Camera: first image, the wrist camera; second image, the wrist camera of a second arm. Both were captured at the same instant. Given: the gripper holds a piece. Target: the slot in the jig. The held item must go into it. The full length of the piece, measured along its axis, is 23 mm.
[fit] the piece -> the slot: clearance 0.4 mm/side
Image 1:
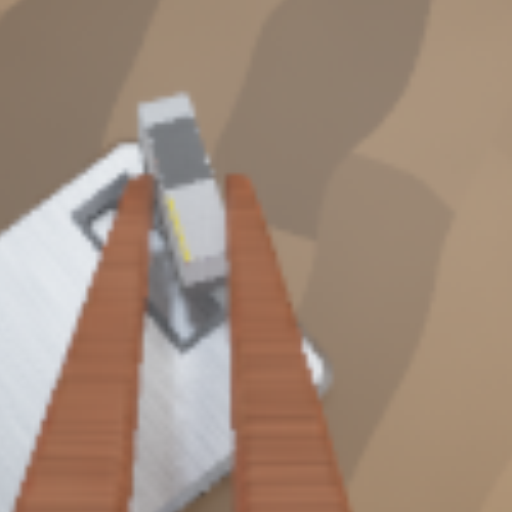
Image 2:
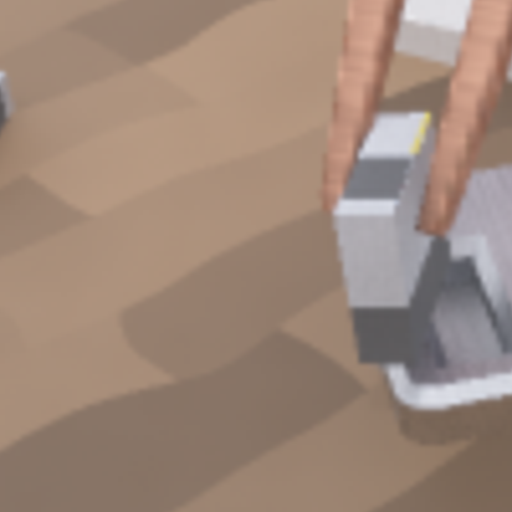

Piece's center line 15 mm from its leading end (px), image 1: [185, 192]
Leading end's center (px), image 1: [183, 220]
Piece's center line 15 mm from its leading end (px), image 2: [392, 212]
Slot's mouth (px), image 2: [460, 298]
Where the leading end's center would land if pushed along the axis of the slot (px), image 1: [183, 222]
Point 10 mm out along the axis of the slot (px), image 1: [151, 244]

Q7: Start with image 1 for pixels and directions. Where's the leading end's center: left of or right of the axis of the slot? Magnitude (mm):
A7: 5.2 mm right

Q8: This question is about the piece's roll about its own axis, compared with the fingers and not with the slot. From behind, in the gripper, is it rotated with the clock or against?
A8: against
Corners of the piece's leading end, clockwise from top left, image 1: [139, 156], [183, 144], [227, 286], [182, 299]
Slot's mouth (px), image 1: [153, 260]
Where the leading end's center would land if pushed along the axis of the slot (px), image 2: [407, 316]
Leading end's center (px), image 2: [407, 310]

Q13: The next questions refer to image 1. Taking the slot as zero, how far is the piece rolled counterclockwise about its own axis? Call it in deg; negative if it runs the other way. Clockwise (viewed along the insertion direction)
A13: -22

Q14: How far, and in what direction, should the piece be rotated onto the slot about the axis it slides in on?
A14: 22 degrees counterclockwise

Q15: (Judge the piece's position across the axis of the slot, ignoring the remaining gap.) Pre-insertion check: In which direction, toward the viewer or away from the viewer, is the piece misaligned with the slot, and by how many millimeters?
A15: Away from the viewer, 5.8 mm

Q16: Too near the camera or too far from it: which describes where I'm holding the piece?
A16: Too far from it.
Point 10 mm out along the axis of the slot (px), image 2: [454, 234]

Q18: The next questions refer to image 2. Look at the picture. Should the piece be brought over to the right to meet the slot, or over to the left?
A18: right

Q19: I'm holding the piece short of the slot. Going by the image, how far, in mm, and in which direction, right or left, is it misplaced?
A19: 7.2 mm, left

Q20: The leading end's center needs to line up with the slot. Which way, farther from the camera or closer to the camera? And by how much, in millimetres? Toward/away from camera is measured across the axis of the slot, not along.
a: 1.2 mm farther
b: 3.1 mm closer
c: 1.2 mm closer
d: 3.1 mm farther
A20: d

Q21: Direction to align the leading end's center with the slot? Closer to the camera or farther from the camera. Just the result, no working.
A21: Farther
